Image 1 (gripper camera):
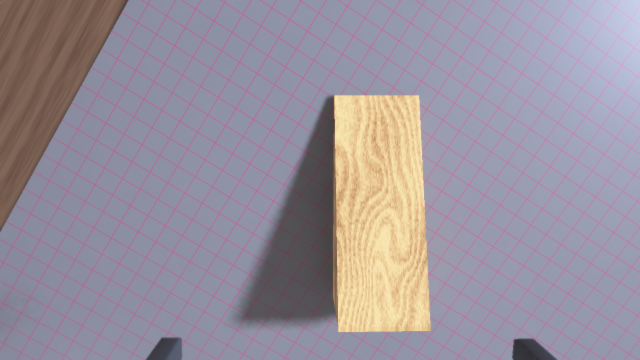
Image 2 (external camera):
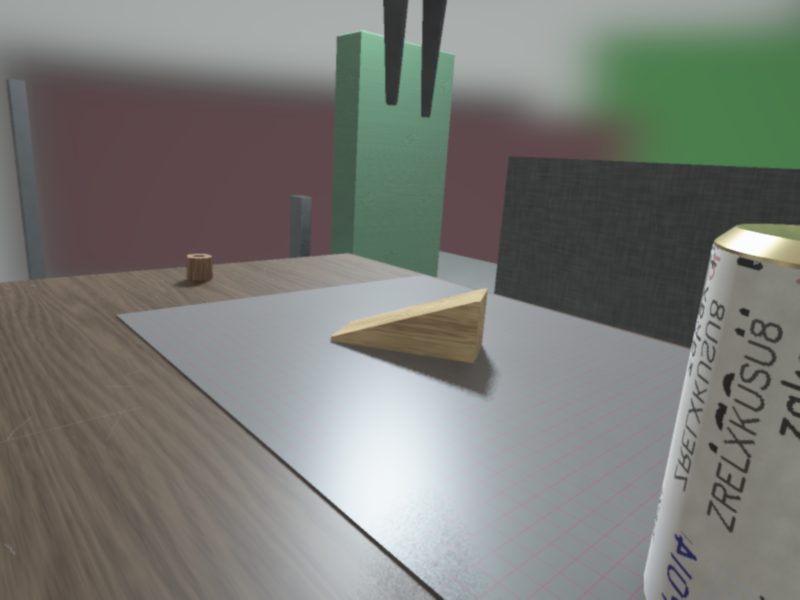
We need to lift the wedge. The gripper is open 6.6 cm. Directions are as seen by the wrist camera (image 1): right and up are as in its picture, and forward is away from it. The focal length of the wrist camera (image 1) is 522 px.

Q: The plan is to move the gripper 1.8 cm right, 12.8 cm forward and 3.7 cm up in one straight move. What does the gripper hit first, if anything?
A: Nothing

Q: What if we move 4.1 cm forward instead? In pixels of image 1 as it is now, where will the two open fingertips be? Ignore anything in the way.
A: [221, 300] and [458, 301]

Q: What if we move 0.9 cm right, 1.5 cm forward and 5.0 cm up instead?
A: [238, 102] and [527, 108]
